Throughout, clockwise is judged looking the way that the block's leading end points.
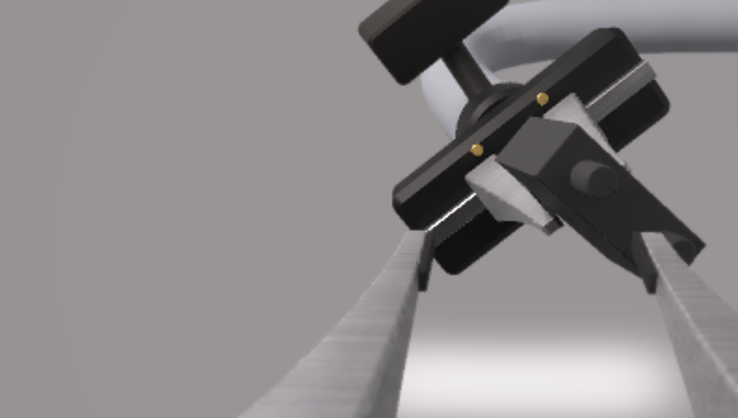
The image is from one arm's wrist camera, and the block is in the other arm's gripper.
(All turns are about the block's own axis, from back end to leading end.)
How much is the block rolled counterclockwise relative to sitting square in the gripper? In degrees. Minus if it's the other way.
-11
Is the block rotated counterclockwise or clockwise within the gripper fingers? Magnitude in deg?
11° clockwise
